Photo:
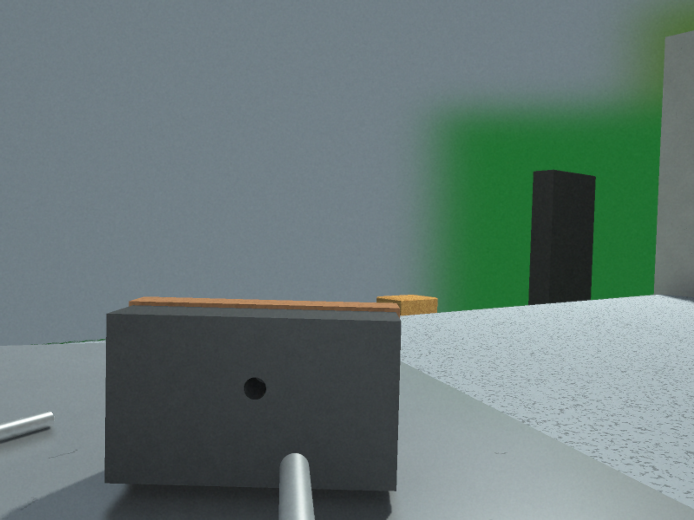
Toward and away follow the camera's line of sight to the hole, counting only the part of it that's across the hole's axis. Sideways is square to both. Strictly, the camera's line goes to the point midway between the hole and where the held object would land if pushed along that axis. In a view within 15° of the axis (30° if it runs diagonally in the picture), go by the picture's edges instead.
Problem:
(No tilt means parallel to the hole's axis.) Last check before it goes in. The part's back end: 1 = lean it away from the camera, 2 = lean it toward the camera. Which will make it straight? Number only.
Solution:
1
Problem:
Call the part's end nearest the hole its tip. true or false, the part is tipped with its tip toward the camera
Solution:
false
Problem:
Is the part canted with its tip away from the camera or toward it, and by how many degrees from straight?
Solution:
Tip away from the camera, 2°
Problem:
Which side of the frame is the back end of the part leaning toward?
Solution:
Right
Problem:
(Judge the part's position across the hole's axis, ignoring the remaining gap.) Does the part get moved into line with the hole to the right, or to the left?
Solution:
left
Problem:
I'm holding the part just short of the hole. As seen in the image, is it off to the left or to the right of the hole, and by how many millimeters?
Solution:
To the right, 17 mm
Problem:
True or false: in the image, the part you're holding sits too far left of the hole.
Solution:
False
